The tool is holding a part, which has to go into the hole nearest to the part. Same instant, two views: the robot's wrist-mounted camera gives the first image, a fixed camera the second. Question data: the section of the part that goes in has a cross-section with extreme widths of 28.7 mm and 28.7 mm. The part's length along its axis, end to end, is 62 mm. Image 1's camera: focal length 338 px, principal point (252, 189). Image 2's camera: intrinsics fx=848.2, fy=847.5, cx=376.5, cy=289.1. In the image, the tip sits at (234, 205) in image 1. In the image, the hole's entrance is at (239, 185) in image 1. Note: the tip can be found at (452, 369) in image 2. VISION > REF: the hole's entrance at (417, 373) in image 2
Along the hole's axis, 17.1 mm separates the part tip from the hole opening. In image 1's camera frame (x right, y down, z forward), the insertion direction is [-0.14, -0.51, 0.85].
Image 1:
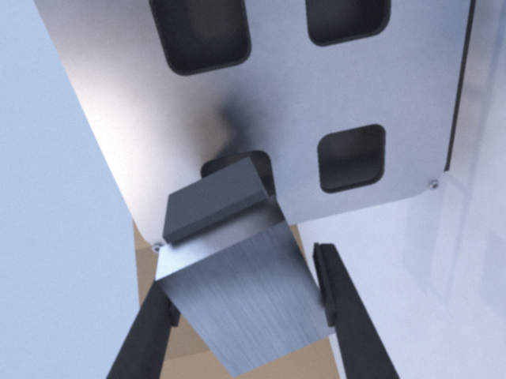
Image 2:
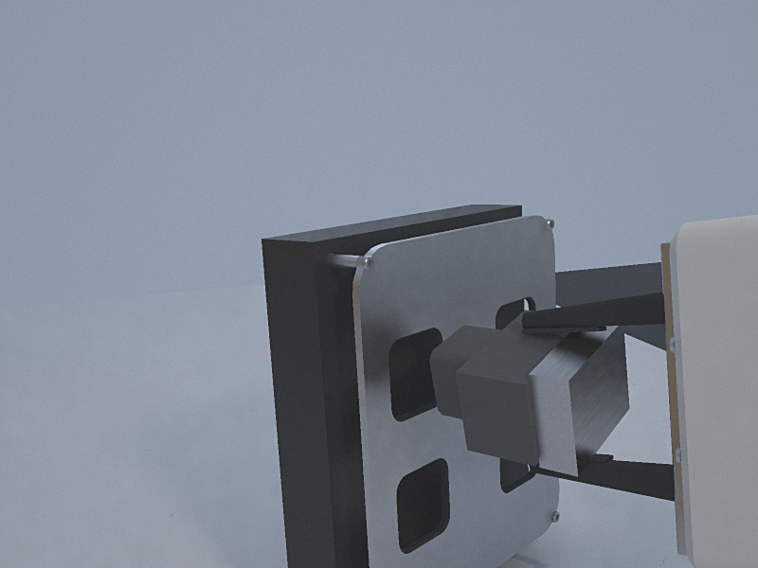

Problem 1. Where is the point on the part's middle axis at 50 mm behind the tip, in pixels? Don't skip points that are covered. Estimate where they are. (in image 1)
(250, 280)

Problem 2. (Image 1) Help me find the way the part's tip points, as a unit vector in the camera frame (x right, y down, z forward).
[-0.15, -0.44, 0.89]

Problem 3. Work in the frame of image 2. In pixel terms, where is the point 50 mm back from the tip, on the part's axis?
(570, 390)

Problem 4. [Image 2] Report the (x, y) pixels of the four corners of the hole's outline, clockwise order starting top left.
(389, 344), (440, 327), (443, 401), (393, 423)

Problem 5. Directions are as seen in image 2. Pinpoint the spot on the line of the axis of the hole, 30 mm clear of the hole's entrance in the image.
(478, 385)

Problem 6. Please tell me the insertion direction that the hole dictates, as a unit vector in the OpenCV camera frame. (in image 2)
[-0.74, -0.08, 0.67]

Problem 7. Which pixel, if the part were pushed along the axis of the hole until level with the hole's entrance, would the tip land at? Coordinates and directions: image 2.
(418, 363)

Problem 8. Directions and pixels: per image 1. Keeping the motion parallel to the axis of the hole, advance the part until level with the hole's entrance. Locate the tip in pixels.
(230, 186)

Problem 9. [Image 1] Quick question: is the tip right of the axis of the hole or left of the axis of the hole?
Left

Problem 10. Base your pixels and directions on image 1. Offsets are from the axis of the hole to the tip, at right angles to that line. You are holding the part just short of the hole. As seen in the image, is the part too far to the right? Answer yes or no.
No

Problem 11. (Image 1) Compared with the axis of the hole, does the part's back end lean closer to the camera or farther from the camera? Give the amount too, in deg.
Closer, 5°

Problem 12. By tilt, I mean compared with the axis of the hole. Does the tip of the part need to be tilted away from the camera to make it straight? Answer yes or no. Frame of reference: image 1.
no

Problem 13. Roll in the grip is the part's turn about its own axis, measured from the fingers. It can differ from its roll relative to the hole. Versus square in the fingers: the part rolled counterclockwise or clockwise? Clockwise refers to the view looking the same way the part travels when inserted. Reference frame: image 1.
Counterclockwise

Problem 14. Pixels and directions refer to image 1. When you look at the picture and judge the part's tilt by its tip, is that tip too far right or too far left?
The tip is too far left.

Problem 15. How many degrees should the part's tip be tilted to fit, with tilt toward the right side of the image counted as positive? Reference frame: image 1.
2°

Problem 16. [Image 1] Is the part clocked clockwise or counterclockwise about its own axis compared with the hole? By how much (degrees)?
Counterclockwise, 13°

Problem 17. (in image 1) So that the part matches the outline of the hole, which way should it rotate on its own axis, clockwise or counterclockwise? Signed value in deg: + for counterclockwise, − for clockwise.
-13
